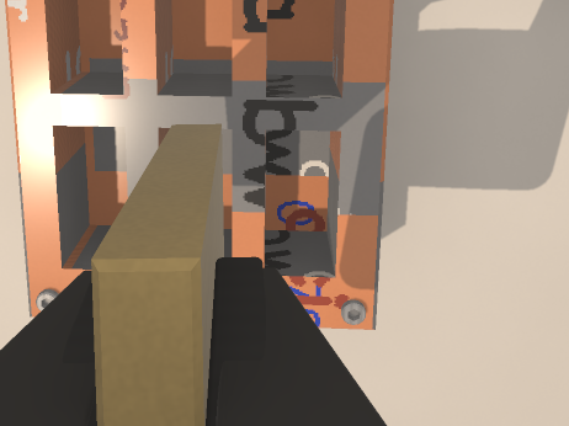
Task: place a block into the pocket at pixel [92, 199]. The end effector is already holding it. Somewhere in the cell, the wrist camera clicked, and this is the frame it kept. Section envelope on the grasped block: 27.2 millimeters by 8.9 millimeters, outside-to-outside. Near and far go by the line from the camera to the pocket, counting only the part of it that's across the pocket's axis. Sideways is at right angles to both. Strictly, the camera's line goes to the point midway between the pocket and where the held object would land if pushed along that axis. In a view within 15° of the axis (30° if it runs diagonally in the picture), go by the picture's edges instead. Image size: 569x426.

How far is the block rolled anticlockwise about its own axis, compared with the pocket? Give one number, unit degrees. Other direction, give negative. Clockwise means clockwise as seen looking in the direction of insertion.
1
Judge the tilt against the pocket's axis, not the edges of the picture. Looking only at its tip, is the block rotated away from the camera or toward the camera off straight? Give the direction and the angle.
Away from the camera, 8°
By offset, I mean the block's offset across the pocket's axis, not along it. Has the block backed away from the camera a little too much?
No
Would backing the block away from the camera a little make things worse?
No
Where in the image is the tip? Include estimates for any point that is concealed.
(198, 197)
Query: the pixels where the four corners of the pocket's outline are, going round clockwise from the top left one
(52, 125), (125, 127), (130, 270), (61, 268)
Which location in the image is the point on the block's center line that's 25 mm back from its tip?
(186, 253)
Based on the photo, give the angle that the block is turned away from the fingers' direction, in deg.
10
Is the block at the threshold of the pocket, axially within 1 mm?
No
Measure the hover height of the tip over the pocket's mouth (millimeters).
19.5
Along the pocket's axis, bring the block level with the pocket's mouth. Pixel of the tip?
(209, 157)
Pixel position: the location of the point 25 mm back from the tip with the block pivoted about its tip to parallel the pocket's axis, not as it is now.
(177, 274)
